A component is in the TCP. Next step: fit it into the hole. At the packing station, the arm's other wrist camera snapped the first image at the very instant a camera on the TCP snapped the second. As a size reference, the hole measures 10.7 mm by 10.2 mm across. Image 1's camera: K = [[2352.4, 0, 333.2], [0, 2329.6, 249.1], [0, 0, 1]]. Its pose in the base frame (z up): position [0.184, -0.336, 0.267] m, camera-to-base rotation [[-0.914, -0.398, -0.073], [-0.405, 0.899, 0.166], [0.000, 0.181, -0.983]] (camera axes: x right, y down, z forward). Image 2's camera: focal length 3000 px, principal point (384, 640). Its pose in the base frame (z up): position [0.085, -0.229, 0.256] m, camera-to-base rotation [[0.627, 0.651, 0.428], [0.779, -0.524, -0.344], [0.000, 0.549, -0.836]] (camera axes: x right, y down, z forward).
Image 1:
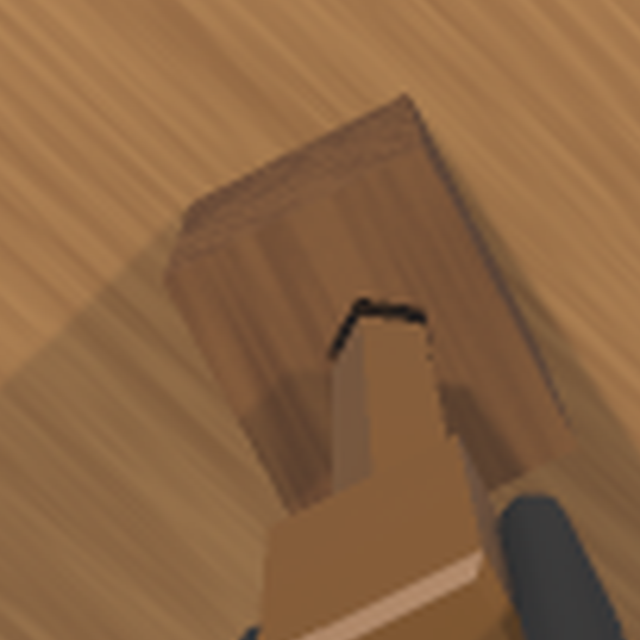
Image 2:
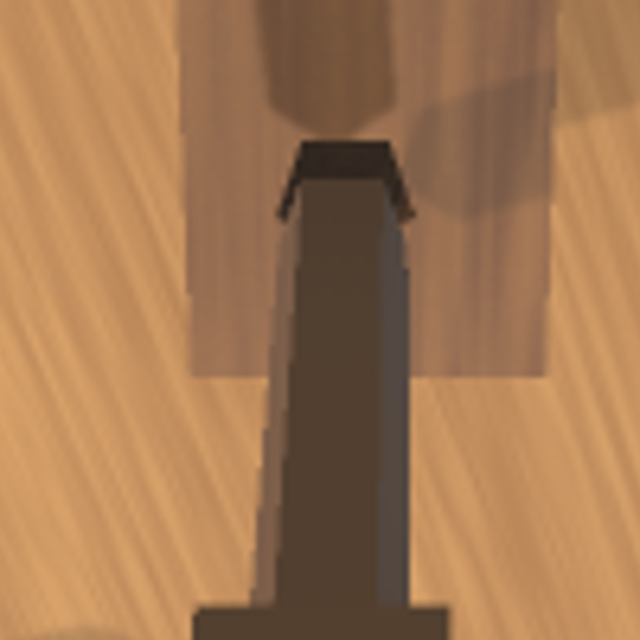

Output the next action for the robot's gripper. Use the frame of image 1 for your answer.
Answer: It's lined up and straight, so slide it straight in.
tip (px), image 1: (385, 362)
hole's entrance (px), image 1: (382, 348)
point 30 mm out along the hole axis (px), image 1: (389, 427)
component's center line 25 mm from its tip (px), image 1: (393, 429)
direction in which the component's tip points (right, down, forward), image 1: [0.00, -0.18, 0.98]
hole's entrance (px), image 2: (345, 196)
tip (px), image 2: (342, 229)
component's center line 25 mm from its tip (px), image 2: (336, 390)
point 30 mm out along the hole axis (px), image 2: (340, 384)
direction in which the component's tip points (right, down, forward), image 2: [0.01, -0.55, 0.84]
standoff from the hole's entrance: 6 mm
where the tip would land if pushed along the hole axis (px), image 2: (343, 195)
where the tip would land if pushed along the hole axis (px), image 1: (384, 348)
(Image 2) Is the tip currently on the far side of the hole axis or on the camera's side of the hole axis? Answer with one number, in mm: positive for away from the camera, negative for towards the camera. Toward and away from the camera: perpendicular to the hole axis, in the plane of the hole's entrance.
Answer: 0
